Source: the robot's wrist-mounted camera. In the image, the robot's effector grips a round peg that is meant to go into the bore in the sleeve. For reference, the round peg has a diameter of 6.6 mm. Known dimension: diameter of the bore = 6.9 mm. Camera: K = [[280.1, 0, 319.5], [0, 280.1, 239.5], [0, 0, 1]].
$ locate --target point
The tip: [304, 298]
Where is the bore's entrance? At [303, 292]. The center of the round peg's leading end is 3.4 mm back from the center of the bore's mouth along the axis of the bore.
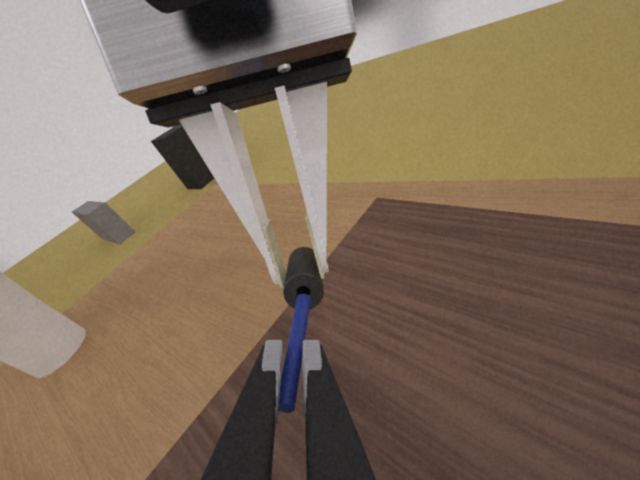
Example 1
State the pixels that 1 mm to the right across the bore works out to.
2.0

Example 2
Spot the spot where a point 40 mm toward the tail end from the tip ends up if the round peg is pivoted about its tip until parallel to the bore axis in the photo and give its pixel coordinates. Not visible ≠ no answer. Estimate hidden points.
[303, 354]

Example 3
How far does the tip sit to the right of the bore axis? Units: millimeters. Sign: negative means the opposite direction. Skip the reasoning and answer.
0

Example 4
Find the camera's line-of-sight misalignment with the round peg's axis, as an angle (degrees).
48°

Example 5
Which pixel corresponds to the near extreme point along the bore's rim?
[303, 286]

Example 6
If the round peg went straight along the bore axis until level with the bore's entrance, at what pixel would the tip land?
[304, 295]

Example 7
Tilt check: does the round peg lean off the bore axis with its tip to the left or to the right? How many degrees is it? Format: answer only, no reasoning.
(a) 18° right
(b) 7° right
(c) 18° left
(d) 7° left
b

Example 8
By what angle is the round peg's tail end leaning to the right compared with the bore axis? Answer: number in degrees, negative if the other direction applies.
-7

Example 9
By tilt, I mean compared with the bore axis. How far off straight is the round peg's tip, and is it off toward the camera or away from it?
20°, toward the camera

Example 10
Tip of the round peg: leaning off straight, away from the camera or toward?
Toward

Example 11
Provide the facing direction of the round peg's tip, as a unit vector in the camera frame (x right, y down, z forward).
[0.08, -0.58, 0.81]

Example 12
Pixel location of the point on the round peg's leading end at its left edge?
[297, 298]

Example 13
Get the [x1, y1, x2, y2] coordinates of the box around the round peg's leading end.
[297, 294, 310, 303]

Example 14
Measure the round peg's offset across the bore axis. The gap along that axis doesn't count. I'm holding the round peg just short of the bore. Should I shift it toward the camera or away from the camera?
I should shift it toward the camera.

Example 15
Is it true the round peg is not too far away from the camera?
No

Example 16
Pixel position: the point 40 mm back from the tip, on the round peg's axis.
[289, 381]
